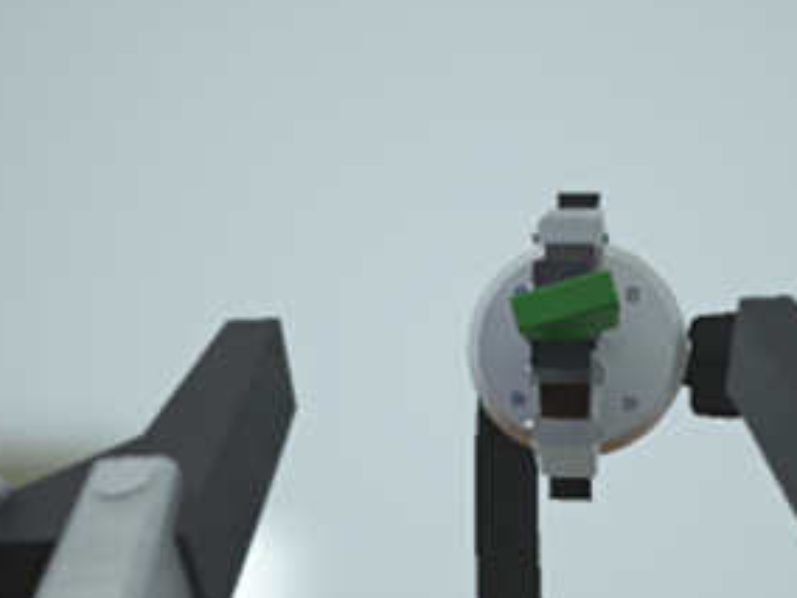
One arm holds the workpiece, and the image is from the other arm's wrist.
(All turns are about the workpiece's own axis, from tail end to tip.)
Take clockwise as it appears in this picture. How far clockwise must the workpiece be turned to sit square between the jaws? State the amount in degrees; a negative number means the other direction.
+17
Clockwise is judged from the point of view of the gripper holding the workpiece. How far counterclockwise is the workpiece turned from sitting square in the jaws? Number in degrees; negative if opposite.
-17
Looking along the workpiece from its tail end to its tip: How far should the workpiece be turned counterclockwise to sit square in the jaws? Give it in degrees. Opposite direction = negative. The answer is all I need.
+17
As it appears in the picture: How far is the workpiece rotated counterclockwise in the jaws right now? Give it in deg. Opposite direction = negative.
+17
